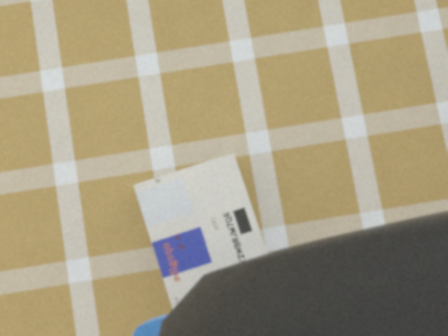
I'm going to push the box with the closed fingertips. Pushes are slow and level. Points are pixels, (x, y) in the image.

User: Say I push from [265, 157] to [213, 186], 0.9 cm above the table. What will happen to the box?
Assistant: It slides, and turns counterclockwise by about 25° (seen from above).
